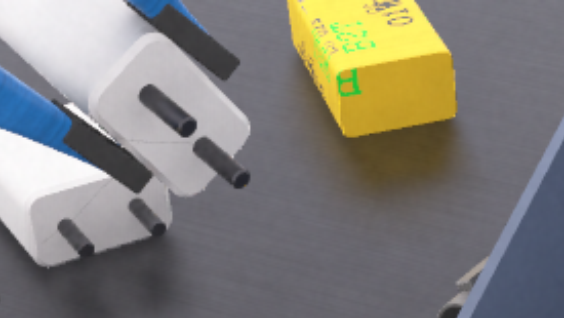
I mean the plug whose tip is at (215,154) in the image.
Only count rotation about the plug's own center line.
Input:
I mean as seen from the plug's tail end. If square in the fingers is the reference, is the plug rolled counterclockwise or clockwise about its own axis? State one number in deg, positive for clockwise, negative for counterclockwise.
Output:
-6

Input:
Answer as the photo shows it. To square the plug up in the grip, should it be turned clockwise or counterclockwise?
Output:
counterclockwise

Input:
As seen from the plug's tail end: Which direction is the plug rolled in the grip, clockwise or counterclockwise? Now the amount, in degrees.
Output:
counterclockwise, 6°

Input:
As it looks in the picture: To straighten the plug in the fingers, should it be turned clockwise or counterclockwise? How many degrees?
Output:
counterclockwise, 6°
